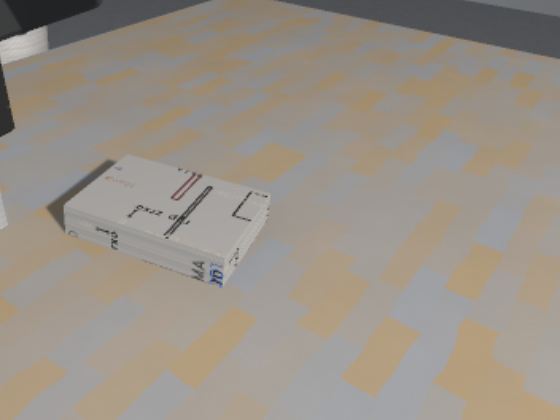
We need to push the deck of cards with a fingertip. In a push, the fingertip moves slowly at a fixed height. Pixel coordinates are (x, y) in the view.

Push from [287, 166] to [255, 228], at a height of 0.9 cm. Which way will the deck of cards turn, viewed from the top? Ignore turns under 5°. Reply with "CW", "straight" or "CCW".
CW
